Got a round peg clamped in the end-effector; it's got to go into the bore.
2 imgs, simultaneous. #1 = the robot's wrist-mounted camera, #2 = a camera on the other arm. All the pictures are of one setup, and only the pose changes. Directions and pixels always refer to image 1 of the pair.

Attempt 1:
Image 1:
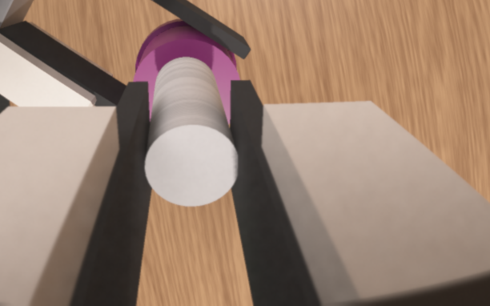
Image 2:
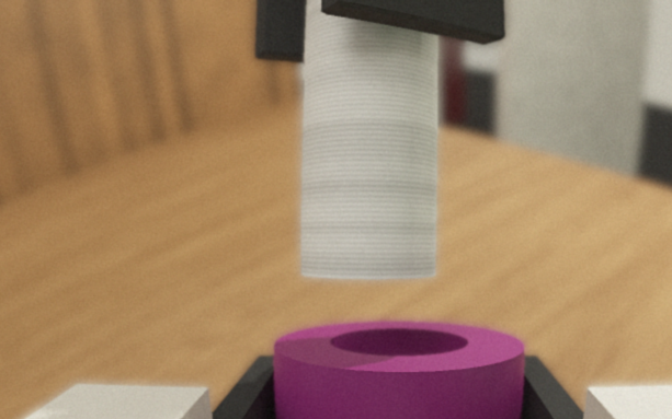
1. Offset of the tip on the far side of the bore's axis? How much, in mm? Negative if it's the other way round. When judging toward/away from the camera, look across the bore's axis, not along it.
-4.5
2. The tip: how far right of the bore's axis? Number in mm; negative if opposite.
-0.2
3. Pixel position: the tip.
(185, 86)
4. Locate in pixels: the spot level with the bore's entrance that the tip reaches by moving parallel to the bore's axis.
(185, 77)

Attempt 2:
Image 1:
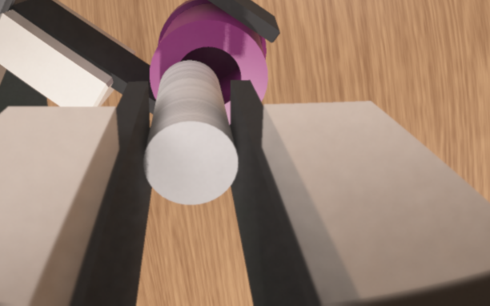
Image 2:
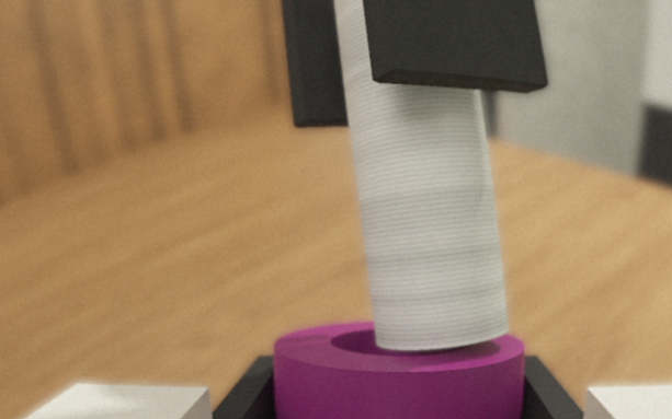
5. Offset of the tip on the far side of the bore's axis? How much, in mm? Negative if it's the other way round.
3.6
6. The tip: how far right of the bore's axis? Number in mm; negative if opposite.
-4.2
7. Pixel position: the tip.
(189, 90)
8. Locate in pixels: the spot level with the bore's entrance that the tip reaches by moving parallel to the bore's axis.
(189, 88)

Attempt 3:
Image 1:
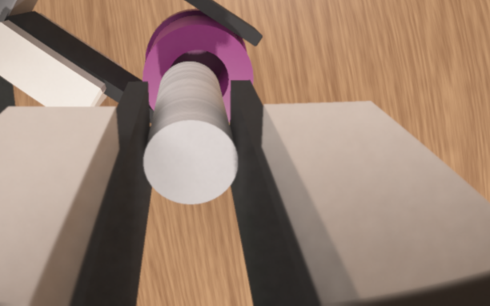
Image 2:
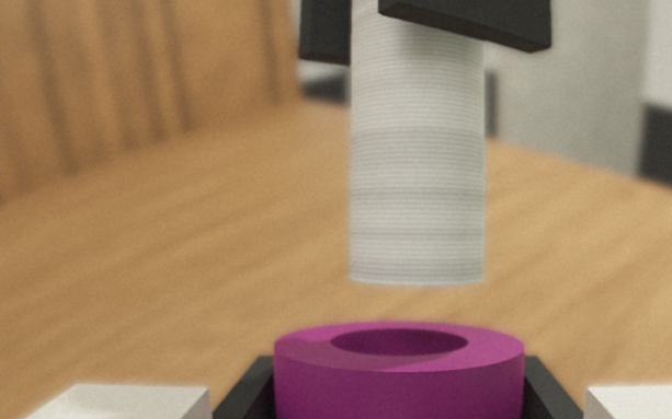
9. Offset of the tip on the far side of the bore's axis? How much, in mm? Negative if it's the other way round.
0.7
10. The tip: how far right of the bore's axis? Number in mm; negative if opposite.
-2.4
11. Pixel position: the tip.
(189, 91)
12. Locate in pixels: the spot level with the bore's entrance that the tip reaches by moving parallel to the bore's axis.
(189, 83)

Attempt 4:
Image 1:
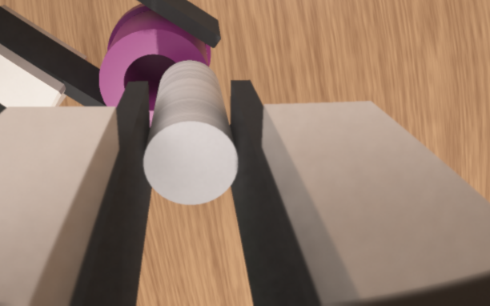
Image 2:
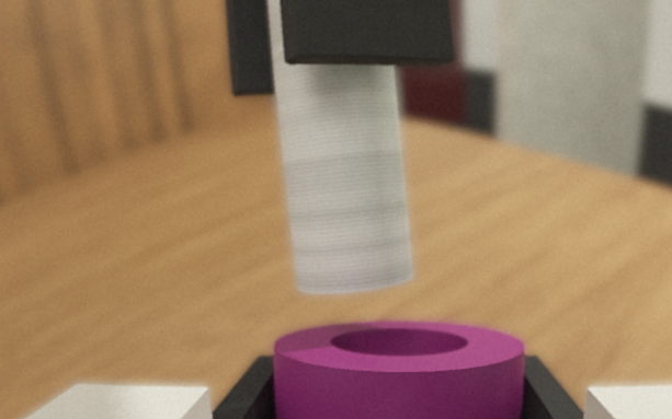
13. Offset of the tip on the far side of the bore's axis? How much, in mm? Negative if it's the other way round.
-1.5
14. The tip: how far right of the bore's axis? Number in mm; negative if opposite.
9.3
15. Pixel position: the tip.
(189, 90)
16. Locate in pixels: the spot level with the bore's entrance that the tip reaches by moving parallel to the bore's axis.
(189, 80)

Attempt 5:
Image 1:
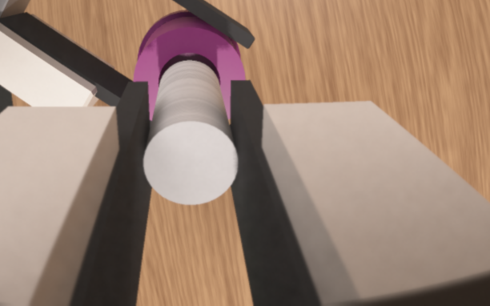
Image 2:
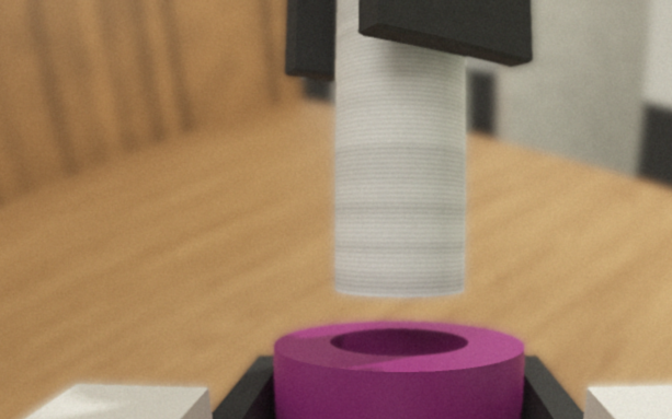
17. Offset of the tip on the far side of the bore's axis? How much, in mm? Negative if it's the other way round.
0.0
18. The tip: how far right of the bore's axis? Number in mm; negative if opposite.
0.0
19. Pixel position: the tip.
(189, 90)
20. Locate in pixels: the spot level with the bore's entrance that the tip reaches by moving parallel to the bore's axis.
(189, 83)
